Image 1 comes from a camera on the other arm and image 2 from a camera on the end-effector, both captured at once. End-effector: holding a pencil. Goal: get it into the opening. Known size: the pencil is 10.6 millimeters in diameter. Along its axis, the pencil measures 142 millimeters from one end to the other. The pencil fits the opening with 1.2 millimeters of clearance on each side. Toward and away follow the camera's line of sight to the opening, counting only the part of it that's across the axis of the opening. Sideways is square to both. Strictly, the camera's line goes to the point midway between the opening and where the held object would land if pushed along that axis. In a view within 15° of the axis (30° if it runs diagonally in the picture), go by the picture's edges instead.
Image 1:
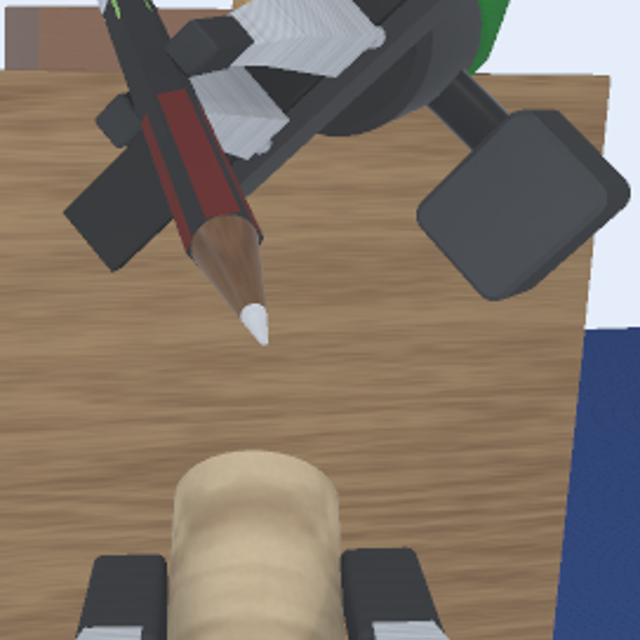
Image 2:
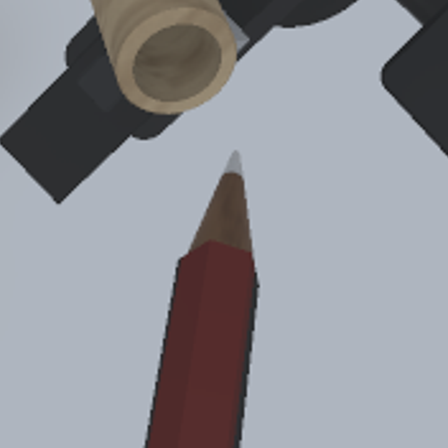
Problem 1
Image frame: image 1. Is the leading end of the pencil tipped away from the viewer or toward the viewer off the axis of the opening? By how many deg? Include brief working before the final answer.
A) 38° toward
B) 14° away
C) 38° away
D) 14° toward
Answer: Leading end at (264, 341)
50 mm back along its center line: (192, 167)
If it were straight, that would be at (266, 87)
The difference has a component of 67.6 px away from the viewer
At about 5.47 px/mm, that's 67.6 / 5.47 = 12.4 mm
Its rear end leans asin(12.4 / 50) = 14° that way, so its leading end points toward the viewer
=> D
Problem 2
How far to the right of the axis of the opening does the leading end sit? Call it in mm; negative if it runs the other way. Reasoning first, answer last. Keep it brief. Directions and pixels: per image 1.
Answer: Leading end at (264, 341), opening at (255, 498)
Gap along the axis ≈ 19.4 mm
Pushed straight in, it lands at (263, 473)
Its miss has a component of 7.0 px to the right
Scale that way ≈ 9.37 px/mm
Offset = 7.0 / 9.37 = 0.7 mm
=> 0.7
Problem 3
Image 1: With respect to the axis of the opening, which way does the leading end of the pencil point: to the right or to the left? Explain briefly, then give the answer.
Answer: Leading end at (264, 341)
50 mm back along its center line: (192, 167)
If it were straight, that would be at (266, 87)
The difference has a component of 73.8 px to the left
At about 6.88 px/mm, that's 73.8 / 6.88 = 10.7 mm
Its rear end leans asin(10.7 / 50) = 12° that way, so its leading end points to the right
=> Right
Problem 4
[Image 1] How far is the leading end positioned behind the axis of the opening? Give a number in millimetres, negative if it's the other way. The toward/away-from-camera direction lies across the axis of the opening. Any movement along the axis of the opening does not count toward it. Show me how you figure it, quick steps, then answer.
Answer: Image 1: leading end at (264, 341), opening at (255, 498)
Image 2: leading end at (235, 153), opening at (177, 63)
Let g be the gap along the axis, d the offset away from image 1's camera, and s the offset to the right in image 1
s ≈ 0.7 mm
In image 1 it looks 18.2 mm out along the axis: 0.8 g - 0.6 d = 18.2
In image 2 it looks 2.8 mm across the axis (right is positive): -0.49 d + 0.87 s = 2.8
Solving: g = 19.4 mm, d = -4.5 mm
=> -4.5
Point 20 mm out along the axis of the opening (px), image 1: (257, 362)
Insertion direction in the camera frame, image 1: [-0.11, 0.71, -0.69]
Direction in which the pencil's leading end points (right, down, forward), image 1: [0.09, 0.50, -0.86]
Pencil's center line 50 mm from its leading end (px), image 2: (196, 423)
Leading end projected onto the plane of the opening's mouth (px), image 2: (202, 74)
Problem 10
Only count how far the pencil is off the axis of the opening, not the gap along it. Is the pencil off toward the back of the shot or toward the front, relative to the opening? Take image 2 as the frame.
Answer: Toward the back
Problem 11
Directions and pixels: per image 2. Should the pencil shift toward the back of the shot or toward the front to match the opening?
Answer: Toward the front
